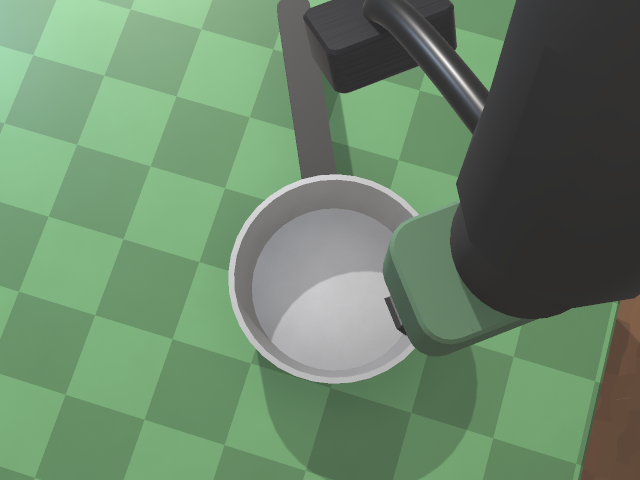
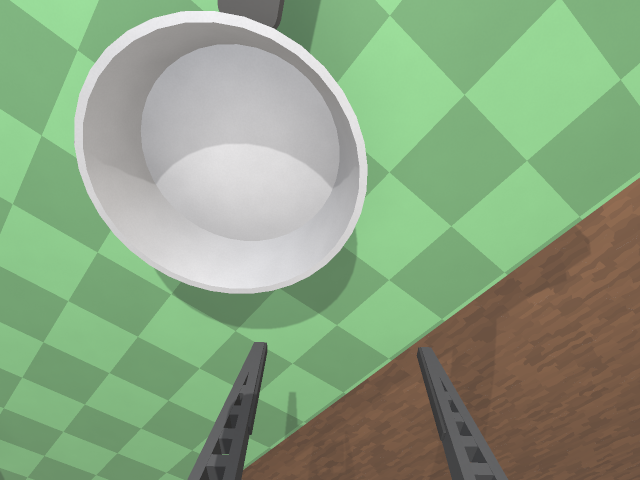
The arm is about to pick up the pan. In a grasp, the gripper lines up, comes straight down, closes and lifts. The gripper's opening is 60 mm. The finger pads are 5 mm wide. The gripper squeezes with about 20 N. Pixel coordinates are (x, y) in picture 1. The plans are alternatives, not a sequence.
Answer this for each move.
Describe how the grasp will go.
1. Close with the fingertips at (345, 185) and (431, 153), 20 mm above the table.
A finger hits the pan on the way in.
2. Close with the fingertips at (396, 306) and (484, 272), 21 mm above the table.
It swings in the fingers, since they grip too far from its center of mass.
